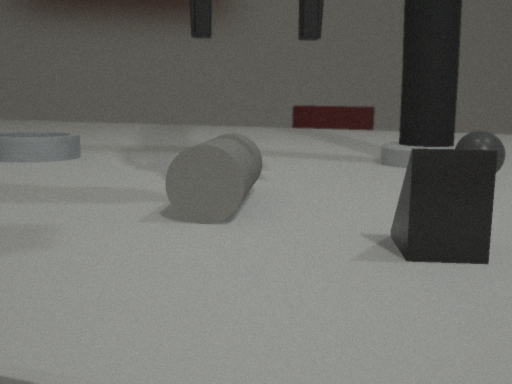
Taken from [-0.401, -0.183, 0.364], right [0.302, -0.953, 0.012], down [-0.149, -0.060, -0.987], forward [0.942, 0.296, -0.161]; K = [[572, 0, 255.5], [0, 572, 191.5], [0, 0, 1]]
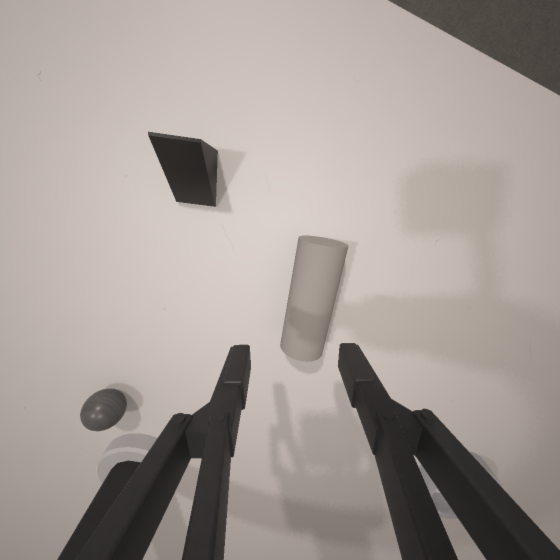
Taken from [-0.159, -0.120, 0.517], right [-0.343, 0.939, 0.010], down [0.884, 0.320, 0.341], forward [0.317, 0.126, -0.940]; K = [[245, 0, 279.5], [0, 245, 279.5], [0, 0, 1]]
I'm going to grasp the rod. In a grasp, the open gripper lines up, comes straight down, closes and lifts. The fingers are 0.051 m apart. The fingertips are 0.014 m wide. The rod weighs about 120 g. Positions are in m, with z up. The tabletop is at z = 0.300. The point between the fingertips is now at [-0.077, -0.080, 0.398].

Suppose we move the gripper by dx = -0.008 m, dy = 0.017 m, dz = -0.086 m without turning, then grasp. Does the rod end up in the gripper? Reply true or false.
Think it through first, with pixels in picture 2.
Open fingertips: [280, 294] and [336, 293]
Their height above the table: 0.013 m
Way in: clear.
The fingers overlap it by 0.028 m from their tips.
Width at the pads: 0.042 m
Once gripped, the pads press on it about 10° from head-on.
Weight: about 120 g
Center of mass: [311, 298], 0.001 m horizontally from the middle of where it's gripped
The pads can hold that.
Answer: true

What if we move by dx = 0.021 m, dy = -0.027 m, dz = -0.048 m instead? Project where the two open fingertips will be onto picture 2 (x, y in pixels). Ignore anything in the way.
[216, 328] and [281, 327]

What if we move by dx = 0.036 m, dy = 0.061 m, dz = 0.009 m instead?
[324, 438] and [405, 436]

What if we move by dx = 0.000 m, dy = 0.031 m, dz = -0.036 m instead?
[296, 337] and [365, 336]

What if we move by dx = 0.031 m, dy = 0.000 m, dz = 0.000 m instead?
[235, 396] and [317, 395]

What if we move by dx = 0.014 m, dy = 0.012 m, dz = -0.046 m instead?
[265, 337] and [330, 336]

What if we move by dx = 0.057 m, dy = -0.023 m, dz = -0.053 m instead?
[210, 361] and [270, 360]

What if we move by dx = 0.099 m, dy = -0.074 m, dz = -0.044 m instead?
[135, 391] and [196, 390]

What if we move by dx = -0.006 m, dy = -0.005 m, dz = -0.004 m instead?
[246, 341] and [333, 339]
